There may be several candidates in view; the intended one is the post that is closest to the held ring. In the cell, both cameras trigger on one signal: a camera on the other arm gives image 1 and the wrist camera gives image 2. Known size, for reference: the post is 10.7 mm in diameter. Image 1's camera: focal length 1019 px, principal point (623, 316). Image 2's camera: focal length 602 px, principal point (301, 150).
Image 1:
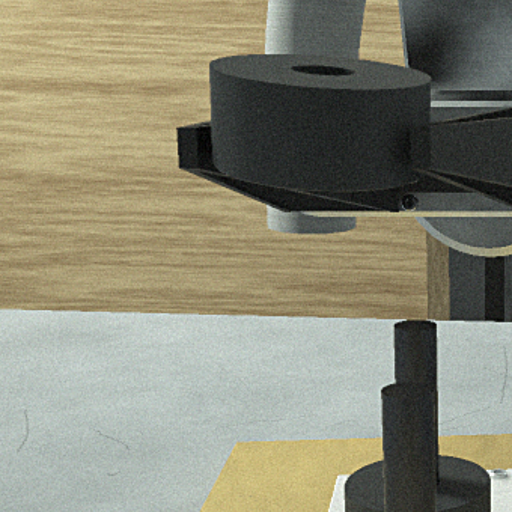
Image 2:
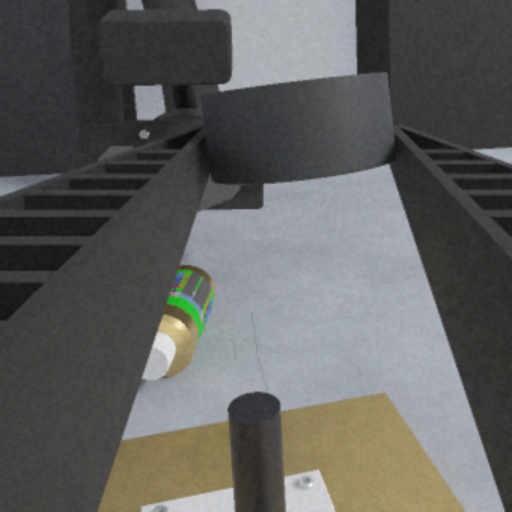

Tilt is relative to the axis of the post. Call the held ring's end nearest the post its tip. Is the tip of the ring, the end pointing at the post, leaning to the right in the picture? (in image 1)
No

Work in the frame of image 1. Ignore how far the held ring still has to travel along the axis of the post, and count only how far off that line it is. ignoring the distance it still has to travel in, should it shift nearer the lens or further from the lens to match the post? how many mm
further from the lens, 6.4 mm

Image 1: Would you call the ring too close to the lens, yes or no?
Yes

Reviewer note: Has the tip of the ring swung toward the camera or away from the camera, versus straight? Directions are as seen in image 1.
The tip has swung 7° away from the camera.

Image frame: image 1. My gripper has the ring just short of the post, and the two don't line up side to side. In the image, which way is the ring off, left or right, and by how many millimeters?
Left, 14.6 mm

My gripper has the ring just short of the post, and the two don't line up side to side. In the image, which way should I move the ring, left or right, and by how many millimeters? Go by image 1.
Right, 14.6 mm

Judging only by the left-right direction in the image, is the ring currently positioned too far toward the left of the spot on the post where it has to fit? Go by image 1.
Yes
